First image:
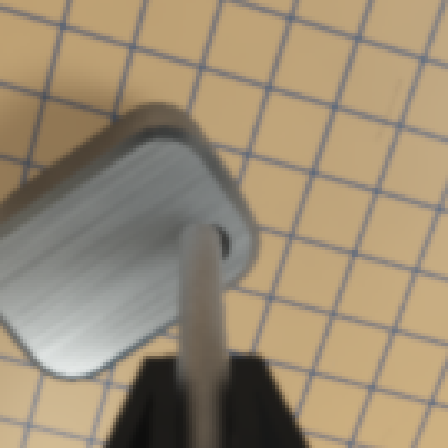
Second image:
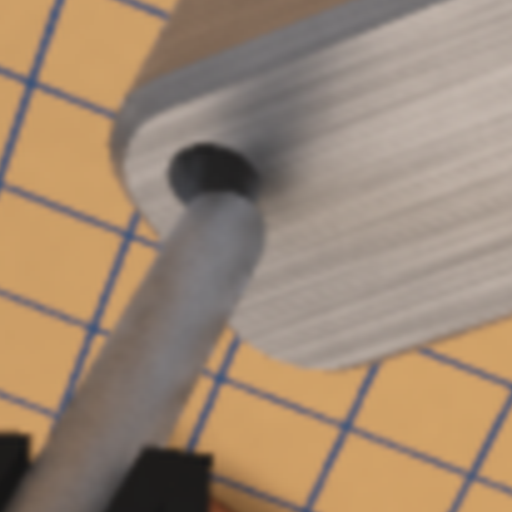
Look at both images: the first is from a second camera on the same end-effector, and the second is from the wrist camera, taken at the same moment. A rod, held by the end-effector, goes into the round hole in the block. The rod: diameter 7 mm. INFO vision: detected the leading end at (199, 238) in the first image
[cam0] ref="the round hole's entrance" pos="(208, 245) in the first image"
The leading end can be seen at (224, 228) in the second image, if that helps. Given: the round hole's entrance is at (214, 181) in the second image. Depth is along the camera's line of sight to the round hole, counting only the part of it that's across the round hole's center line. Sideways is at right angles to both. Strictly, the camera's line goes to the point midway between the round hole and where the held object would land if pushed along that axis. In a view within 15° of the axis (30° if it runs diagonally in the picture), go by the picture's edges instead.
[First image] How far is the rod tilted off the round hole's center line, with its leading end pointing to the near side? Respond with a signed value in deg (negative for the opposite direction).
15
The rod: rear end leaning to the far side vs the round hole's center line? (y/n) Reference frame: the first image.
yes
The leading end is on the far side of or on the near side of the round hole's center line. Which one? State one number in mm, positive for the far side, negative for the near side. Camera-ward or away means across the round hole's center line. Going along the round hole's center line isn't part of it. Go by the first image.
-2.5
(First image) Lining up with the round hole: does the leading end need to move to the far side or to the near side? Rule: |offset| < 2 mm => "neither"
far side
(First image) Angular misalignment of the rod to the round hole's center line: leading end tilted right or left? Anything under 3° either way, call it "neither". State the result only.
right
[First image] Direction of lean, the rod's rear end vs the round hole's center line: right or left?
left
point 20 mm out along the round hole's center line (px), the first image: (218, 280)
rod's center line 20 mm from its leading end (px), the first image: (201, 306)
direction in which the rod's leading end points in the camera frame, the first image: [-0.01, -0.56, 0.83]
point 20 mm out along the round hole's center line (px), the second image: (131, 356)
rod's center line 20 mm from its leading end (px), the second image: (160, 346)
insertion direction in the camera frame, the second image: [0.13, -0.49, 0.86]
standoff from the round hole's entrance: 2.8 mm
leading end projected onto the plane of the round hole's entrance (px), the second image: (235, 205)
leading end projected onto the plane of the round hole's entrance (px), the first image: (198, 233)
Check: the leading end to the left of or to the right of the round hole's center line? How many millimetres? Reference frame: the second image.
2.3 mm right
